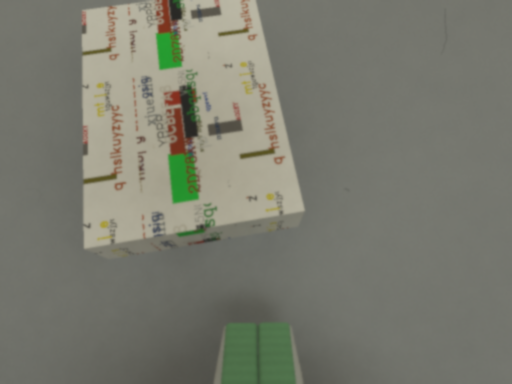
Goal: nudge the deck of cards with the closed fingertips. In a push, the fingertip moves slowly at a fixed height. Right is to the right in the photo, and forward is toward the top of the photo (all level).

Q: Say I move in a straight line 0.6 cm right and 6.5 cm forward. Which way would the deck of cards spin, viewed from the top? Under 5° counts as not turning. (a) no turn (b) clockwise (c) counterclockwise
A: c

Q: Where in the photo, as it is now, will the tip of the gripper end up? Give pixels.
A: [275, 147]
